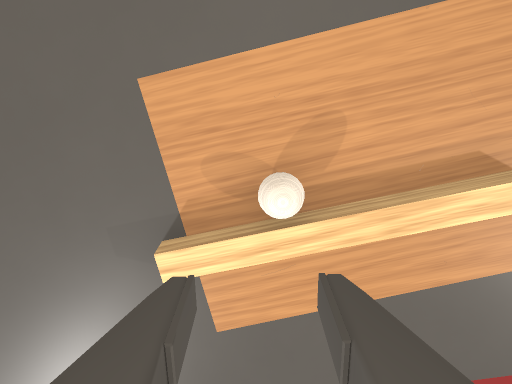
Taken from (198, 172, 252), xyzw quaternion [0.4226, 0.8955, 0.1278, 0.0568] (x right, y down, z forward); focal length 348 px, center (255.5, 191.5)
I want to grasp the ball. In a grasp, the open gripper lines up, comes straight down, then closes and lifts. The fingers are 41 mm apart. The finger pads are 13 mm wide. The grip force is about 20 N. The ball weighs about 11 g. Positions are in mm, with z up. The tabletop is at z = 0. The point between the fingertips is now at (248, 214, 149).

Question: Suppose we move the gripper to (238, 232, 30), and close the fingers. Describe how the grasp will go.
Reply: It slips out of the fingers as they lift.

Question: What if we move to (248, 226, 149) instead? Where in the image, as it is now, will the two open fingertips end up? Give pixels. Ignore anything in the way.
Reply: (225, 312) and (345, 311)

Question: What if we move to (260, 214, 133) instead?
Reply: (182, 291) and (288, 290)

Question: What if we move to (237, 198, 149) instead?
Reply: (175, 242) and (302, 240)

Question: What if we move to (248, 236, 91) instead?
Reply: (250, 254) and (330, 253)

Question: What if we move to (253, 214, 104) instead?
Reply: (205, 245) and (293, 244)

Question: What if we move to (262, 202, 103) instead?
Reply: (174, 244) and (262, 243)

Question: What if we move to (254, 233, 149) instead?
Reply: (228, 334) and (345, 332)

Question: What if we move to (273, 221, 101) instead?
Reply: (191, 281) and (275, 280)
